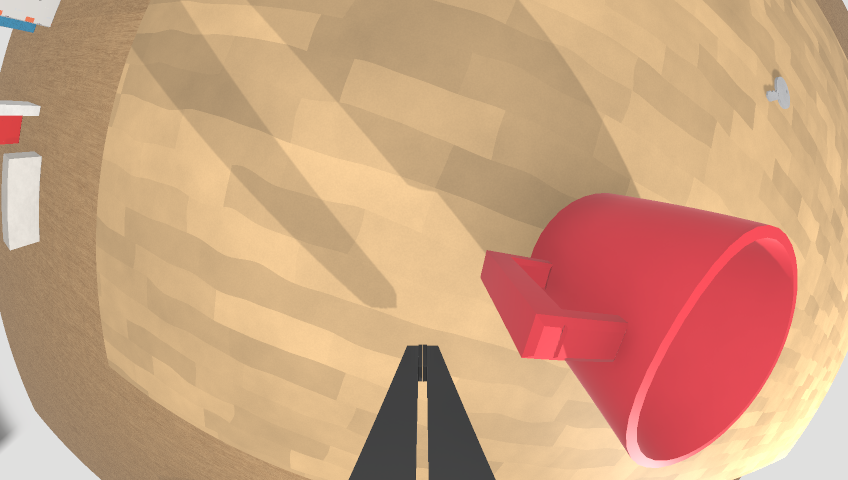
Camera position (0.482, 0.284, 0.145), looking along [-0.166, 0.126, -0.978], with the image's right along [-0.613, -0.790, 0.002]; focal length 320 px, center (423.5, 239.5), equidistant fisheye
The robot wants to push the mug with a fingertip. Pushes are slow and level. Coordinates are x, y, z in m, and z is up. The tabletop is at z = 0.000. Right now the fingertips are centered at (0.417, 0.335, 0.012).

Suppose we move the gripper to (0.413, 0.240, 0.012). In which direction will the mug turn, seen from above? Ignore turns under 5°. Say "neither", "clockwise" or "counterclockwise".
clockwise

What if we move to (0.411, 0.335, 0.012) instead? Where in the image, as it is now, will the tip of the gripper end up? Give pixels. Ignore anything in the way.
(430, 359)

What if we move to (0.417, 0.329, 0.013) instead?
(432, 346)
